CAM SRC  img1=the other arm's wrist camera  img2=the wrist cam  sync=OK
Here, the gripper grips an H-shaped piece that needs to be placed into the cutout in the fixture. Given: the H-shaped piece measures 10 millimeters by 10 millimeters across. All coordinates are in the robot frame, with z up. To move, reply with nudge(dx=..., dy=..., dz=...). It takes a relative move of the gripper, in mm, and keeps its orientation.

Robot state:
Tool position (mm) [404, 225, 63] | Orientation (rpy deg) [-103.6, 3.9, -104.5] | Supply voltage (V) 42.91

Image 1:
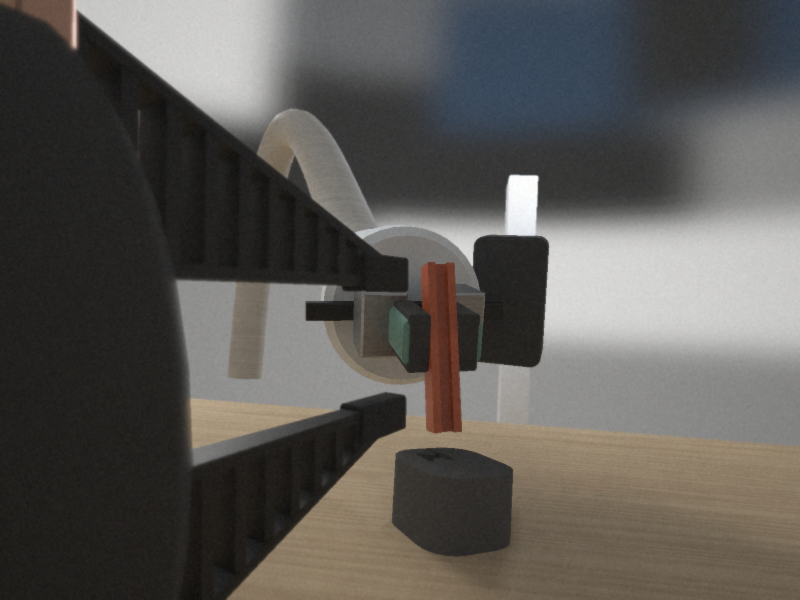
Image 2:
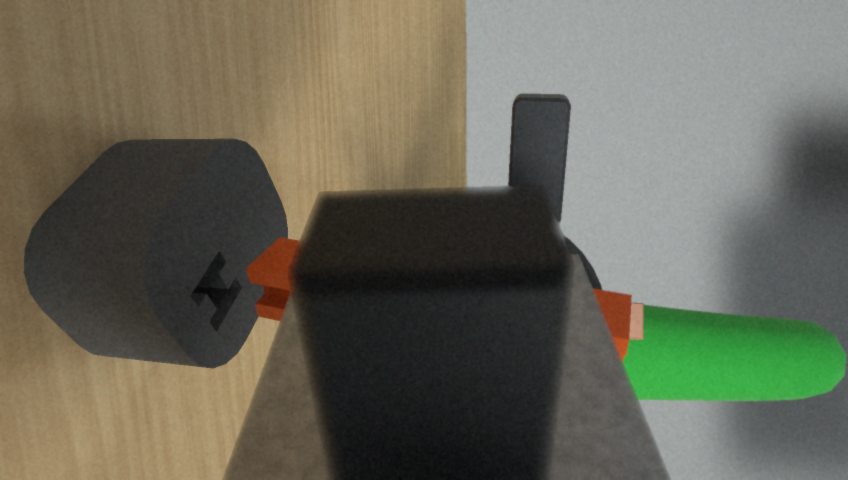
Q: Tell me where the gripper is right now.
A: [404, 225, 63]
